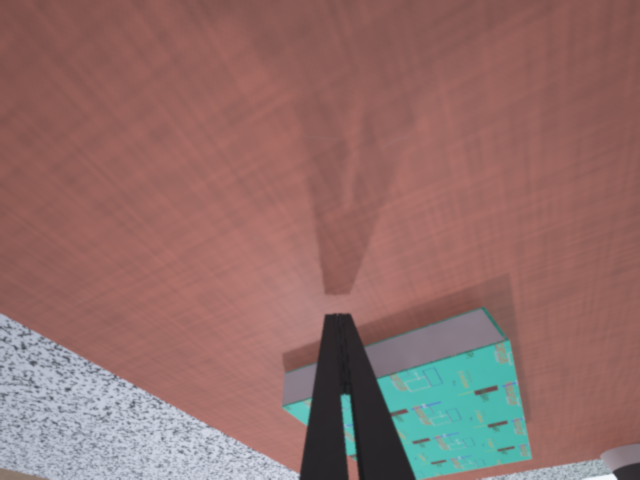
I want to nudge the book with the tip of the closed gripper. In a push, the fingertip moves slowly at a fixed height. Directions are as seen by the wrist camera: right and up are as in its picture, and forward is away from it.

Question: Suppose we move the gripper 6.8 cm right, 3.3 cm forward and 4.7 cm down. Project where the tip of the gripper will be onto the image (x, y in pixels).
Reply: (433, 372)

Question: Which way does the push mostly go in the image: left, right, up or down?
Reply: right

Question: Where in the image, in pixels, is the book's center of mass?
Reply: (423, 420)

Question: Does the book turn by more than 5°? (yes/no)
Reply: yes

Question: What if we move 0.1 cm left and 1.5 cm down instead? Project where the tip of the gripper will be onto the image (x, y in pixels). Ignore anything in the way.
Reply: (335, 344)
